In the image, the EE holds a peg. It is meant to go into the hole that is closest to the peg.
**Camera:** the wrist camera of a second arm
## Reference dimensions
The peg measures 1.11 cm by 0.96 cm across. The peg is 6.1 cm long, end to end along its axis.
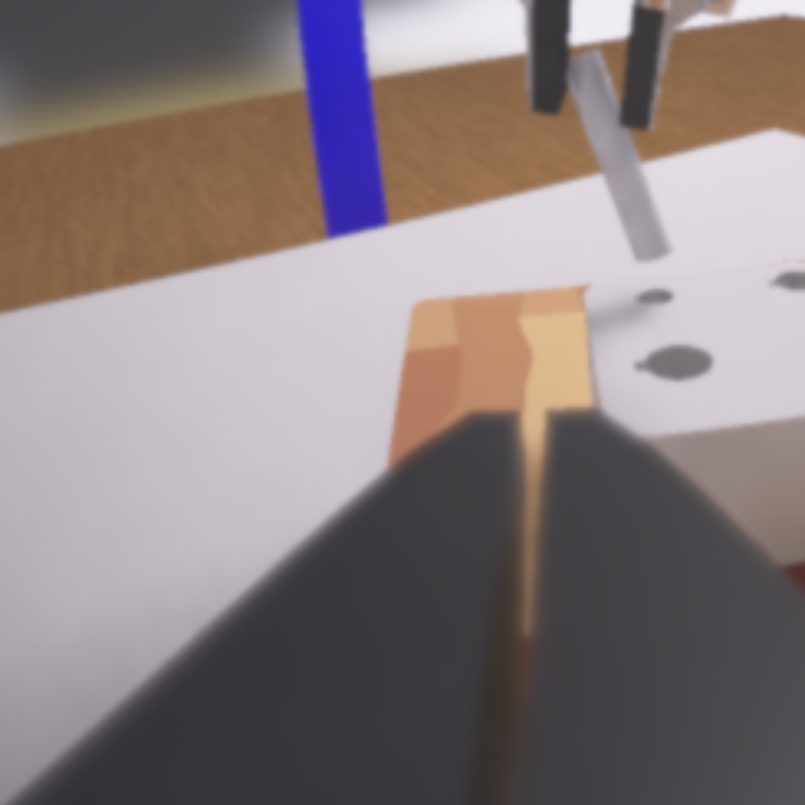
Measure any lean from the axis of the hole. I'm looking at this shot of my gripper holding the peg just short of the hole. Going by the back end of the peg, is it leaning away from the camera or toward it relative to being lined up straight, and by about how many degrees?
Away from the camera, 8°
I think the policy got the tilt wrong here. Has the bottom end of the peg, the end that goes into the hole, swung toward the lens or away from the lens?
toward
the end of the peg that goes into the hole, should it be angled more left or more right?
left
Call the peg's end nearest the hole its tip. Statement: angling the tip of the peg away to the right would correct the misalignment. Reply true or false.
false
